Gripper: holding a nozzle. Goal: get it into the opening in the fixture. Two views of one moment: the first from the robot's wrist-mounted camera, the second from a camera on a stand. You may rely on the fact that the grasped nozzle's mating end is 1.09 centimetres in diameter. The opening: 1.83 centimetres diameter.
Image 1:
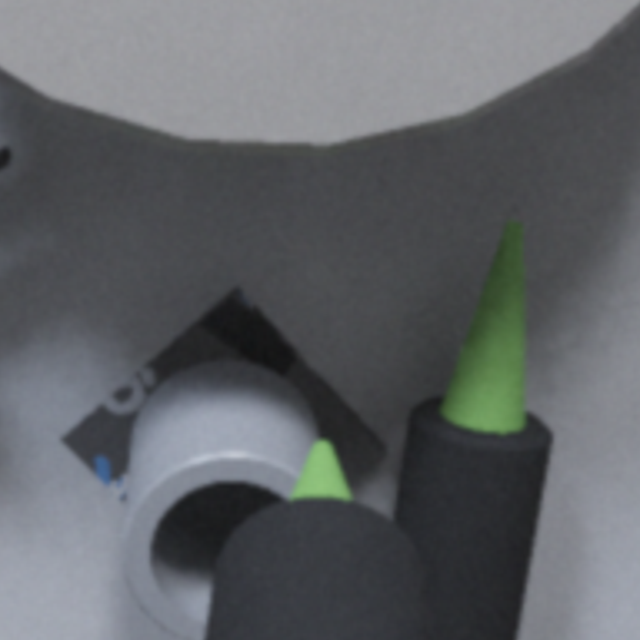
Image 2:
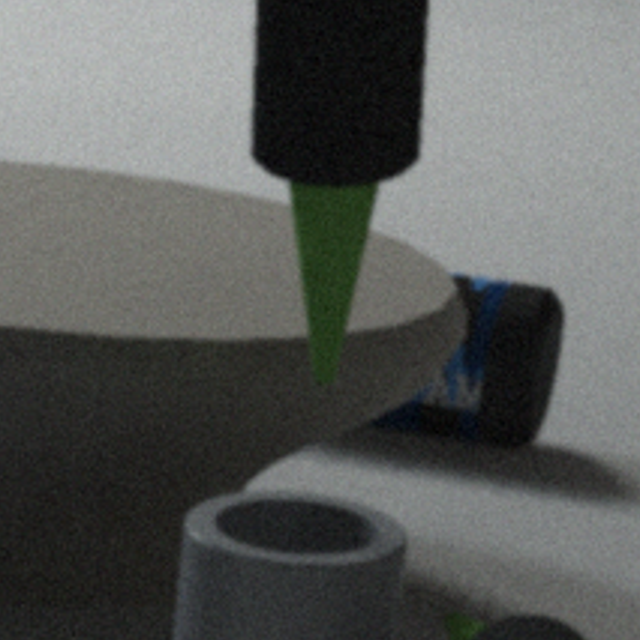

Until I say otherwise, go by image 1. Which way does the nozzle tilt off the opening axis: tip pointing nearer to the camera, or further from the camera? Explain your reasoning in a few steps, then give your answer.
If it were straight, the nozzle would be seen about 24° from end-on
It's seen about 27° from end-on
Its back end leans 27 - 24 = 3° further from the camera, so its tip points nearer to the camera
Final answer: Nearer
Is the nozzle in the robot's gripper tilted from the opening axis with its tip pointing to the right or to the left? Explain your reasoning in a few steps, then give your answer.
Tip at (321, 450)
30 mm back along its center line: (318, 609)
If it were straight, that would be at (349, 593)
The difference has a component of 32.3 px to the left
At about 11.67 px/mm, that's 32.3 / 11.67 = 2.8 mm
Its back end leans asin(2.8 / 30) = 5° that way, so its tip points to the right
Final answer: Right
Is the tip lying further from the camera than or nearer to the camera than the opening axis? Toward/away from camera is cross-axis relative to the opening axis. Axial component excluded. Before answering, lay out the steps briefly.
Image 1: tip at (321, 450), opening at (230, 553)
Image 2: tip at (324, 380), opening at (296, 526)
Let g be the gap along the axis, d the offset away from image 1's camera, and s the offset to the right in image 1
s ≈ 11.1 mm
In image 1 it looks -10.0 mm out along the axis: 0.46 g + 0.88 d - 0.06 s = -10.0
In image 2 it looks 16.8 mm out along the axis: 0.94 g - 0.29 d + 0.17 s = 16.8
Solving: g = 10.8 mm, d = -16.3 mm
Final answer: Nearer
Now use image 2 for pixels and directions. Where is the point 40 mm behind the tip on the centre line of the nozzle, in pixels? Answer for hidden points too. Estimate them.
(340, 37)
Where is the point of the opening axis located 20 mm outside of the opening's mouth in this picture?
(315, 353)
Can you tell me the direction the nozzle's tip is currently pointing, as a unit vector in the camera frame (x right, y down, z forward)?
[0.04, 0.85, 0.52]
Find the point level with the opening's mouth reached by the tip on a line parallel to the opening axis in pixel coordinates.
(314, 471)
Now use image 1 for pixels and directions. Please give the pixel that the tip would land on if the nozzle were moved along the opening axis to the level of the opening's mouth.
(314, 410)
